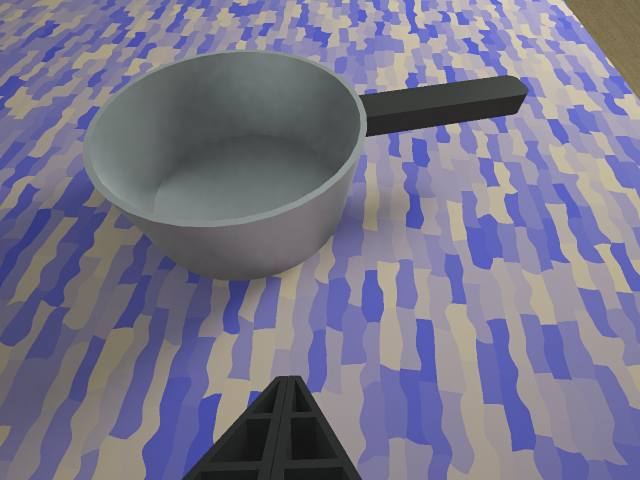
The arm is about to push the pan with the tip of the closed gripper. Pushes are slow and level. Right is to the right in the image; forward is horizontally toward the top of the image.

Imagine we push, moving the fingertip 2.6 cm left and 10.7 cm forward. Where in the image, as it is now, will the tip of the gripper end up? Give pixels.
(248, 172)

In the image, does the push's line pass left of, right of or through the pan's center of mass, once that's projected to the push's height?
Through it

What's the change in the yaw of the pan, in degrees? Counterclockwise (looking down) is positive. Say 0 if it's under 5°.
0

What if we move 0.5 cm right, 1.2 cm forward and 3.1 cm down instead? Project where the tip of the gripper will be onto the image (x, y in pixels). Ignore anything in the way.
(306, 379)

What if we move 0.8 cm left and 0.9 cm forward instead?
(268, 369)

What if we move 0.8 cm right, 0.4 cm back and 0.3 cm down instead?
(313, 410)

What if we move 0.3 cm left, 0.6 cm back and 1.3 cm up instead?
(275, 406)
